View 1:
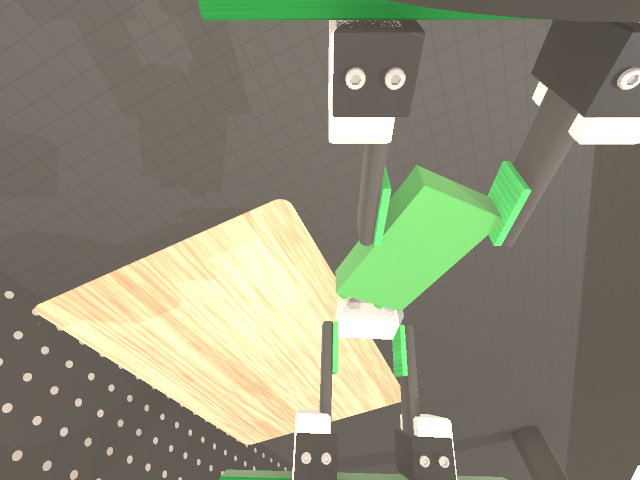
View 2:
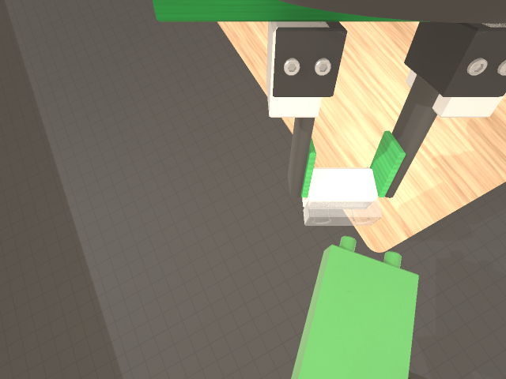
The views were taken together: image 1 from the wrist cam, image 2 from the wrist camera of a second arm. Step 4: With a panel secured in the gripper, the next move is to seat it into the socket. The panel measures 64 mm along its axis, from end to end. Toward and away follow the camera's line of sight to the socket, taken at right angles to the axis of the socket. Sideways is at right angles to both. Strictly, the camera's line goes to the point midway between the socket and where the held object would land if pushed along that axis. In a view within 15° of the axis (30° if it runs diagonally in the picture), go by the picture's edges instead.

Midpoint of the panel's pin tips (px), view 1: (360, 299)
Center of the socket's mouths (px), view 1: (371, 303)
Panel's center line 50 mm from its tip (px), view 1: (432, 222)
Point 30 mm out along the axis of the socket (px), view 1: (384, 262)
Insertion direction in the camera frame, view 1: [-0.07, 0.70, 0.71]
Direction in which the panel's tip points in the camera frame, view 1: [-0.41, 0.64, 0.65]
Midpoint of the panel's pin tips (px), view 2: (370, 245)
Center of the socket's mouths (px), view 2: (341, 221)
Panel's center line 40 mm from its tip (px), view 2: (349, 360)
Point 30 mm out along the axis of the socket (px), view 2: (353, 297)
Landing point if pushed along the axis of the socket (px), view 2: (365, 216)
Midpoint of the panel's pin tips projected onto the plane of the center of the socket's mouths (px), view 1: (356, 314)
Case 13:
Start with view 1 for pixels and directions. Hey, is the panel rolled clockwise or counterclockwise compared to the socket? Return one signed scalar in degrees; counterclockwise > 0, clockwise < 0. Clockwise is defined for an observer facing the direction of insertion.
0
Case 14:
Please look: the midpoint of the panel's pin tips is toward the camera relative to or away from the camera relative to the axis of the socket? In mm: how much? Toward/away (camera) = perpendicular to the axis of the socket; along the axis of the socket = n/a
Toward, 8 mm
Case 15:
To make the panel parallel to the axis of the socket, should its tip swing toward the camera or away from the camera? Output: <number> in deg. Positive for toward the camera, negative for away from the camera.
-7
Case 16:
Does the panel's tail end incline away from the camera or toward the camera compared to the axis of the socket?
Away
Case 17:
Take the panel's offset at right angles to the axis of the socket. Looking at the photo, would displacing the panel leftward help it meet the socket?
No
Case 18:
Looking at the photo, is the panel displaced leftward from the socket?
Yes
